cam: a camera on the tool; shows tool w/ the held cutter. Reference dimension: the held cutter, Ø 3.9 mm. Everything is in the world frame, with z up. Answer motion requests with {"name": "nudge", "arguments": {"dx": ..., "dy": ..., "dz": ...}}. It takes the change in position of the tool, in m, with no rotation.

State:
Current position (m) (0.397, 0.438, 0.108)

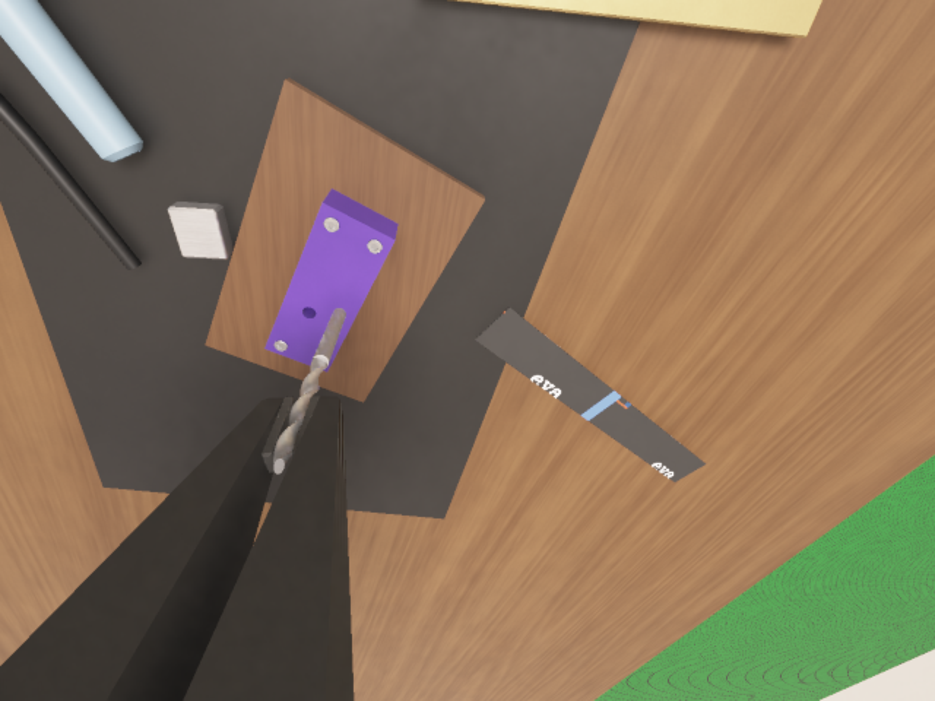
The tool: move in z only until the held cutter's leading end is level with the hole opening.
{"name": "nudge", "arguments": {"dx": 0.000, "dy": 0.000, "dz": -0.040}}
